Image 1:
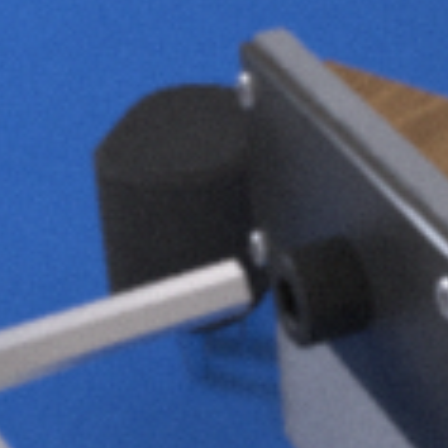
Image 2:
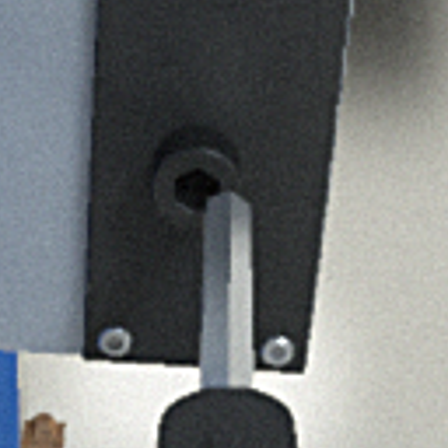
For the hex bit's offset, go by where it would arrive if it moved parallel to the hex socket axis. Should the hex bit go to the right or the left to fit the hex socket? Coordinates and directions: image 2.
It should go to the left.
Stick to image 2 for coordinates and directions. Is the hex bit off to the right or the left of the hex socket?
It's off to the right.
